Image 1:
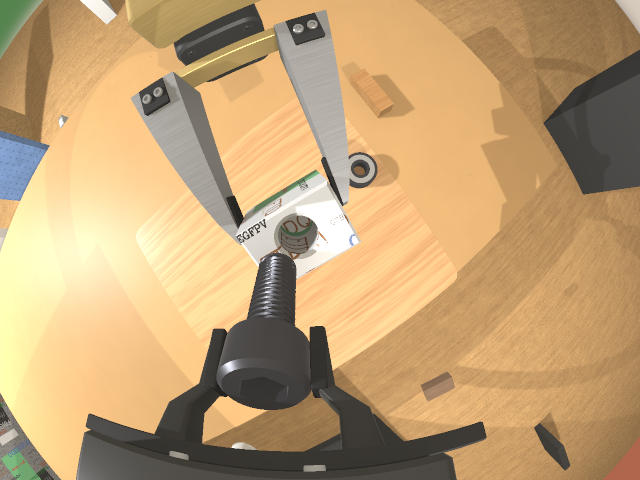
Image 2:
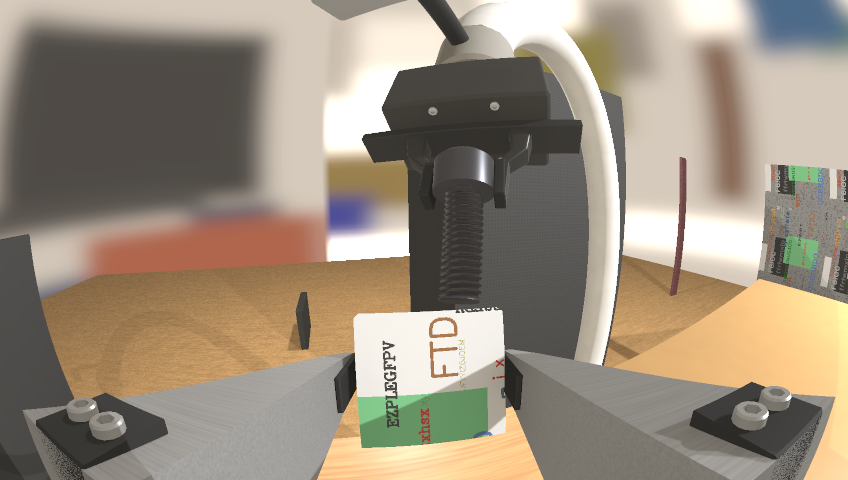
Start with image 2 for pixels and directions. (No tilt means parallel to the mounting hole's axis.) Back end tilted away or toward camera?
away

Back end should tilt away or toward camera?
toward

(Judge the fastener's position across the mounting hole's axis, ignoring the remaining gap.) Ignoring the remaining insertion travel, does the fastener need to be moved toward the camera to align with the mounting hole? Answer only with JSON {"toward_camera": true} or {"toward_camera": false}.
{"toward_camera": true}

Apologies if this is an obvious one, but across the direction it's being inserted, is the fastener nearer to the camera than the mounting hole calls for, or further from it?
further

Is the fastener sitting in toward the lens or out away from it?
out

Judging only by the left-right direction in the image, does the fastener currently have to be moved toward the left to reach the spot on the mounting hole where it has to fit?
Yes

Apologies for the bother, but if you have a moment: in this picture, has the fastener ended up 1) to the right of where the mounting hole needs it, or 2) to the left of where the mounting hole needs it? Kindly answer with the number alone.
1

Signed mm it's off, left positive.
-15.9 mm

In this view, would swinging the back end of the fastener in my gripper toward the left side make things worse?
No
